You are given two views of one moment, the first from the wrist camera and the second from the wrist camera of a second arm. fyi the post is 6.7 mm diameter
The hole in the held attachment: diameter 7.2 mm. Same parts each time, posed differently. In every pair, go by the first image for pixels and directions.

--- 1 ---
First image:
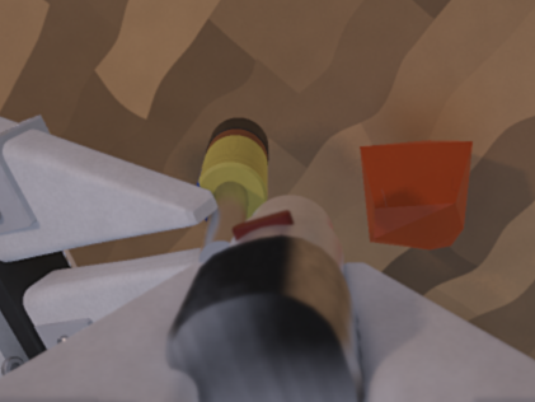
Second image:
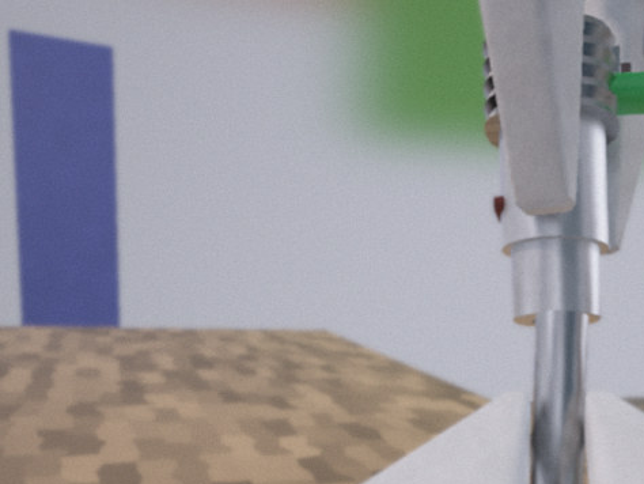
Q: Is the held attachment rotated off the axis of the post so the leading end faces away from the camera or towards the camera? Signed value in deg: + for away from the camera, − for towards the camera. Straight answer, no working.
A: 1.4
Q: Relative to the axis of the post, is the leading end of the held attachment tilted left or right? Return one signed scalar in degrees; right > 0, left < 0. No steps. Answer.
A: 5.2
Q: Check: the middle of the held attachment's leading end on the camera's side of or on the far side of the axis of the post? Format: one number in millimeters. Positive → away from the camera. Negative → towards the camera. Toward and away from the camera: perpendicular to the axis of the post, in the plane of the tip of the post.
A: -5.4
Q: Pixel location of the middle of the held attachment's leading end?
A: [290, 236]
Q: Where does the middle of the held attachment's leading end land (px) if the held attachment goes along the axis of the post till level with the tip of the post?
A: [290, 231]
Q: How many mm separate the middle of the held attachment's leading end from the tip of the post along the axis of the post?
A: 2.0 mm

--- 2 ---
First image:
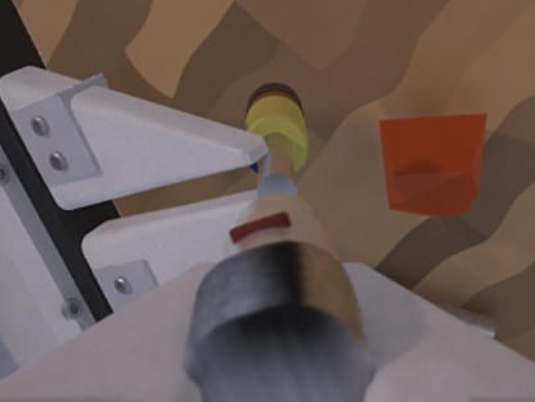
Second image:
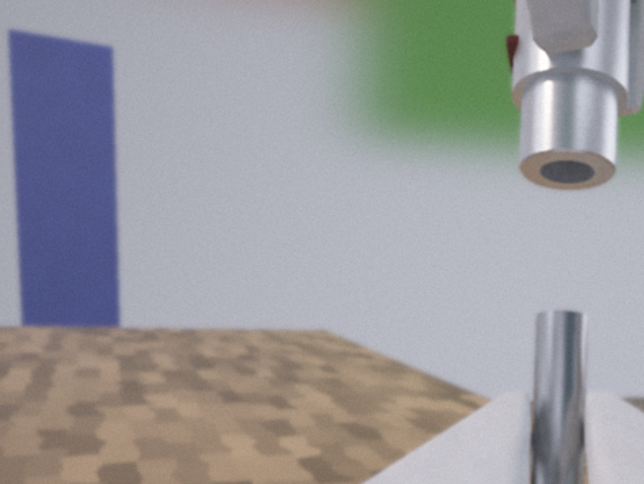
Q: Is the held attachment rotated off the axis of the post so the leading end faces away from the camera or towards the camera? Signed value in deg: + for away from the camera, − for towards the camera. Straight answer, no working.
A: 0.0
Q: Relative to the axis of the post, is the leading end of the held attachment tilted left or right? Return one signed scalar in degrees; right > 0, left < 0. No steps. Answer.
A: 0.0
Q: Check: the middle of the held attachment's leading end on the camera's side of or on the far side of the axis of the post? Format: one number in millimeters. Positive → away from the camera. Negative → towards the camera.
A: 0.0
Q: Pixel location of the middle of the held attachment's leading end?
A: [278, 234]
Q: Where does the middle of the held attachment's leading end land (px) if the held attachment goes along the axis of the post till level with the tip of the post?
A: [277, 193]
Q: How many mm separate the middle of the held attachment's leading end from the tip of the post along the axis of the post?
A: 19.2 mm

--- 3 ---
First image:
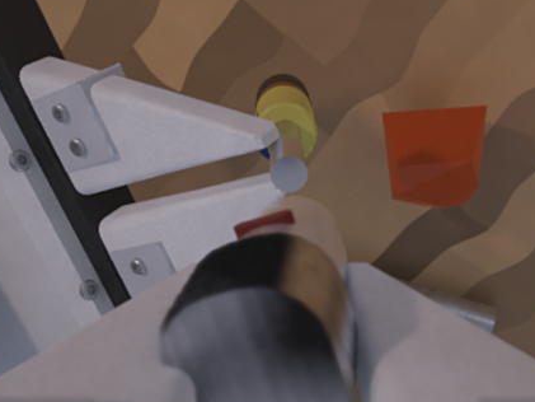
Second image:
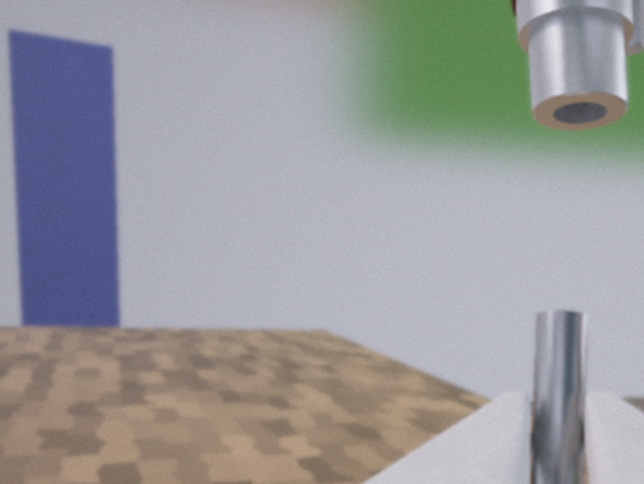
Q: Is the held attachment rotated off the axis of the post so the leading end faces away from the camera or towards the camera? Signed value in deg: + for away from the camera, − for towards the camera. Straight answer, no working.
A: 3.3
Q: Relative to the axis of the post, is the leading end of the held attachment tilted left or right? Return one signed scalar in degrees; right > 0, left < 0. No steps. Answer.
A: 7.3
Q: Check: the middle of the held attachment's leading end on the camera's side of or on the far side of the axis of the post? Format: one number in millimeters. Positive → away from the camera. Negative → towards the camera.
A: 1.4
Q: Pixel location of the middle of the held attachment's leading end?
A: [296, 237]
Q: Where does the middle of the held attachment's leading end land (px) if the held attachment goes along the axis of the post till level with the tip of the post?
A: [291, 181]
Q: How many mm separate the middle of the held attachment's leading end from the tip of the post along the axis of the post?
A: 27.4 mm
